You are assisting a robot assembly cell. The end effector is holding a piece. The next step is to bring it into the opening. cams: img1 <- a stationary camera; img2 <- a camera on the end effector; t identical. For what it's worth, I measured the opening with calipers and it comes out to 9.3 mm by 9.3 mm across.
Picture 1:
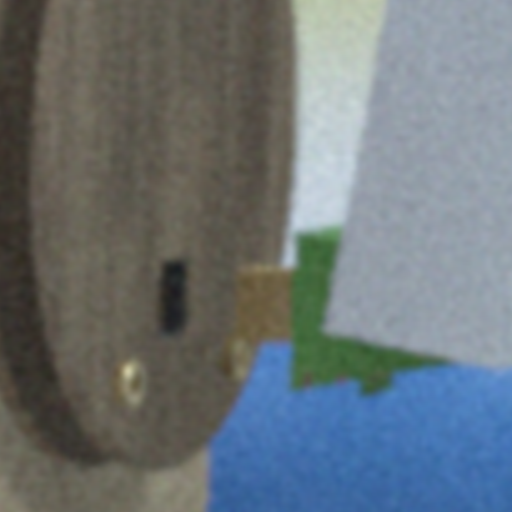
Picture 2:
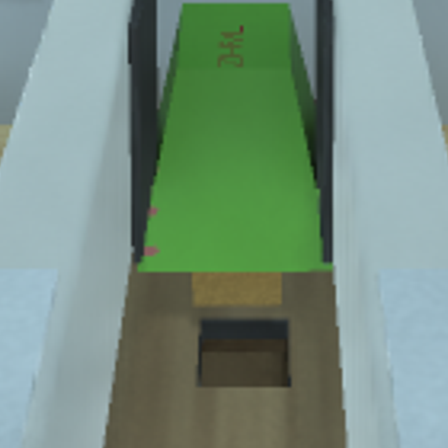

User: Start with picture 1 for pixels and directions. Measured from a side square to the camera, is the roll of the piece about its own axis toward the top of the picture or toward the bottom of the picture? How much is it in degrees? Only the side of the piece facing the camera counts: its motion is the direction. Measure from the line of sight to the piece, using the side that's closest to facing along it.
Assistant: Hard to tell from this view: probably between 20° up and 13° down. A closer look or another angle would help.
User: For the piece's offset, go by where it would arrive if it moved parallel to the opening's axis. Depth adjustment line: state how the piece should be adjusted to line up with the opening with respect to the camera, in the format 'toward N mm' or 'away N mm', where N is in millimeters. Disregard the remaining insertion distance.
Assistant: toward 0.6 mm
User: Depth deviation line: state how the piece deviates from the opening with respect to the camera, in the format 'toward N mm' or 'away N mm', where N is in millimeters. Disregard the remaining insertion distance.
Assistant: away 0.6 mm
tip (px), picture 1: [247, 303]
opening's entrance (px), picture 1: [173, 297]
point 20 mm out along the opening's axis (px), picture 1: [323, 305]
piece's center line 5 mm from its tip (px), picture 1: [285, 305]
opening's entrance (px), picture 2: [244, 351]
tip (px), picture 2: [238, 276]
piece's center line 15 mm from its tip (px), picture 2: [236, 157]
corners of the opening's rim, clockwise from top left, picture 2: [202, 320], [286, 320], [288, 385], [198, 385]
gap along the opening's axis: 9.7 mm
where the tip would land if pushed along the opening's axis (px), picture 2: [238, 349]
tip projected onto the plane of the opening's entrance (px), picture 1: [175, 299]
